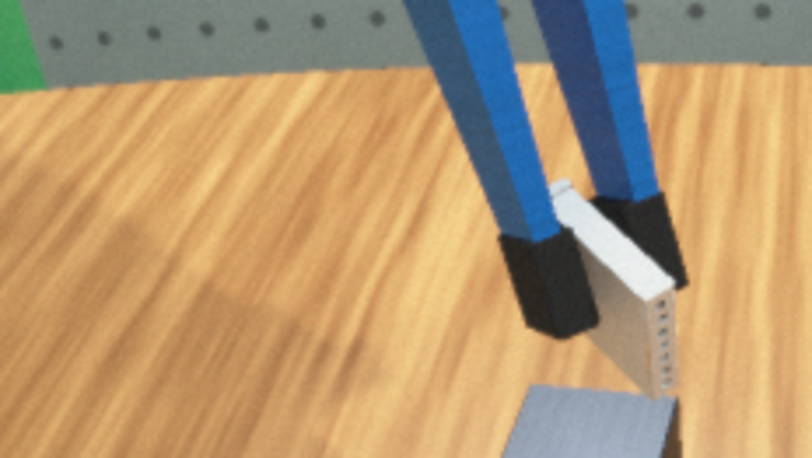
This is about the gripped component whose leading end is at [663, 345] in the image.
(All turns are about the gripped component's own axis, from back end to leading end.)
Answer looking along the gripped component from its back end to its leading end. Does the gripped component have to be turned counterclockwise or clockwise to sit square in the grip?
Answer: Counterclockwise
